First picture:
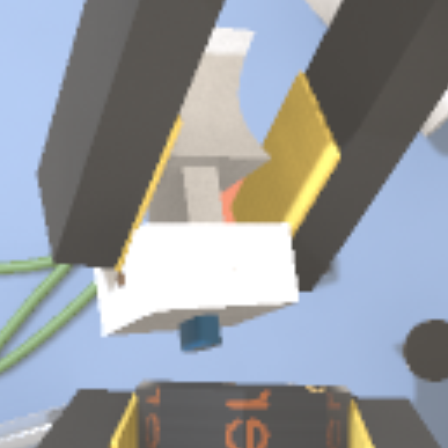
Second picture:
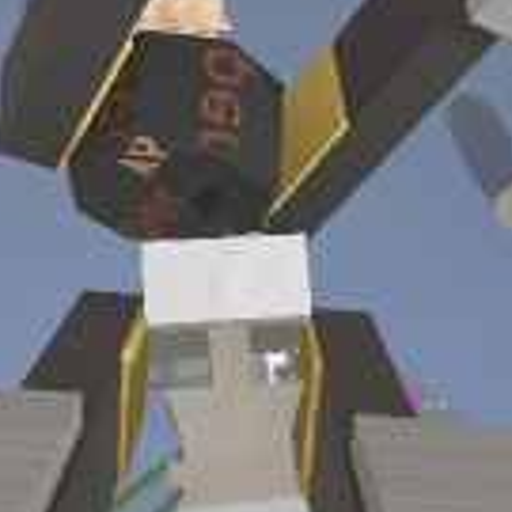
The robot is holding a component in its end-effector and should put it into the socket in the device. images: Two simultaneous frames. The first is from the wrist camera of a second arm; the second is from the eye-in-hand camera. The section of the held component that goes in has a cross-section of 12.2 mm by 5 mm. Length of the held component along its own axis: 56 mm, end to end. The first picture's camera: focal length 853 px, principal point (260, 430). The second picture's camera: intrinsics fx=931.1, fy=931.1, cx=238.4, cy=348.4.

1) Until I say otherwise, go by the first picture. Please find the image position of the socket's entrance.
(213, 382)
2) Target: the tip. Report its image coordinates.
(201, 348)
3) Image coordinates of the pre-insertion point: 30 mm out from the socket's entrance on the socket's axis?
(217, 226)
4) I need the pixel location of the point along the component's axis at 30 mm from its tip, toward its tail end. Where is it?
(181, 194)
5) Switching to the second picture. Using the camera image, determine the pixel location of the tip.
(219, 235)
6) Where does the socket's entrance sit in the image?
(209, 201)
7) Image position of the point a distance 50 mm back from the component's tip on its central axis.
(237, 496)
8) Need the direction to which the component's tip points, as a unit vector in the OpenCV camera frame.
[-0.07, -0.97, 0.21]
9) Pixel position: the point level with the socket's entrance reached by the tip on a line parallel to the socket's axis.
(221, 205)
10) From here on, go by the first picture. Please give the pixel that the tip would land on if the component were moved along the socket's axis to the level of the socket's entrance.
(200, 382)
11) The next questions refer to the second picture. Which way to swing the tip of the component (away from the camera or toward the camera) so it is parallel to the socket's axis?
away
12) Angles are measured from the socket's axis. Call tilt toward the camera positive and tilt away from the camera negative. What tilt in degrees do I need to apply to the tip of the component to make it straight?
-7°
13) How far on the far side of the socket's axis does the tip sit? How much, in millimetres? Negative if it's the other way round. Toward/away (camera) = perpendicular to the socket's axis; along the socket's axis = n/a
+1.1
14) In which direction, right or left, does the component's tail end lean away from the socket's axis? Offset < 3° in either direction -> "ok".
right
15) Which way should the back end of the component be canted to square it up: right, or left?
It should be canted left.
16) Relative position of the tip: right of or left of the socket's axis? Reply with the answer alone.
right
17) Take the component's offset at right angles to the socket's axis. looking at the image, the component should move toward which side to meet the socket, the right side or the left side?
the left side
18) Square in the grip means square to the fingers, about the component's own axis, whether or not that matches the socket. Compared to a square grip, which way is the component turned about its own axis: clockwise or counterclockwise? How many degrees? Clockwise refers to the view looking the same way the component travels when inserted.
Hard to tell from this view: probably between 24° clockwise and 4° counterclockwise. A closer look or another angle would help.
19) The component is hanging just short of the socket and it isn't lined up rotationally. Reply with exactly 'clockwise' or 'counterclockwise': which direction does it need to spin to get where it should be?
clockwise
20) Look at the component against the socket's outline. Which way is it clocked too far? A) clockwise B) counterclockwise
B
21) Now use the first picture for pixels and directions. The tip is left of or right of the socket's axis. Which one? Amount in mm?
left, 2.5 mm
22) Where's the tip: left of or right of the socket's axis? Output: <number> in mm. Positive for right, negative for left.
-2.5
